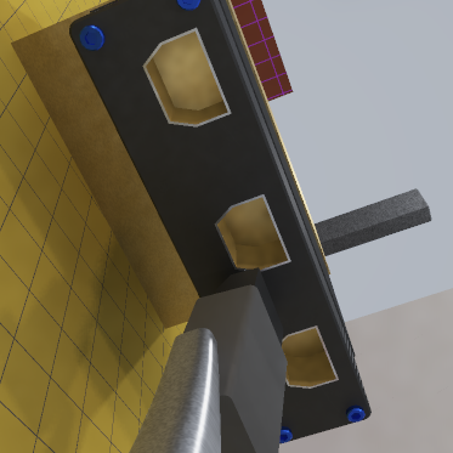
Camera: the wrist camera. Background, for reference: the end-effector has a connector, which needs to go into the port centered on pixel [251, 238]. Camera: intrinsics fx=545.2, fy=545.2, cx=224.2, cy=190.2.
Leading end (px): (248, 304)
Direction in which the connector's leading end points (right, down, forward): [0.17, -0.34, 0.92]
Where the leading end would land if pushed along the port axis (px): (247, 295)
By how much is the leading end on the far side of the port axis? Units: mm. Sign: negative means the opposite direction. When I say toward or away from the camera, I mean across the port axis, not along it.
20.3
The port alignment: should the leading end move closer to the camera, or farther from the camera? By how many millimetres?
20.3 mm closer
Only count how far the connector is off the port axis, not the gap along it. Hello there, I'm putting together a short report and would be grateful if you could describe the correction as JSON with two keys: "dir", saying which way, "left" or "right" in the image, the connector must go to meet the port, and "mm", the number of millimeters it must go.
{"dir": "right", "mm": 2.4}
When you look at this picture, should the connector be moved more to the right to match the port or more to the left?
right
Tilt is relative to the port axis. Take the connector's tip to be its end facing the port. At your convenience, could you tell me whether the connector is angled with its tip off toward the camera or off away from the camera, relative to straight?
Away
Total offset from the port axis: 20.5 mm
